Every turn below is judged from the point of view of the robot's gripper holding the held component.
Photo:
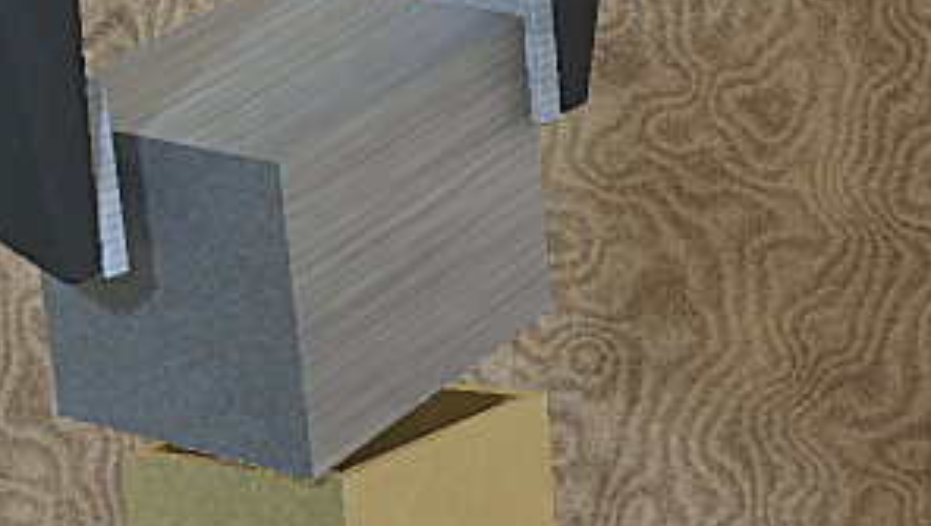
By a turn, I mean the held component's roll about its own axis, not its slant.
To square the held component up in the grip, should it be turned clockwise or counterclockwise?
Clockwise

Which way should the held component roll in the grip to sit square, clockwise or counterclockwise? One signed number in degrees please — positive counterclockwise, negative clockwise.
-20

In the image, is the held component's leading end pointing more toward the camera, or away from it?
Away
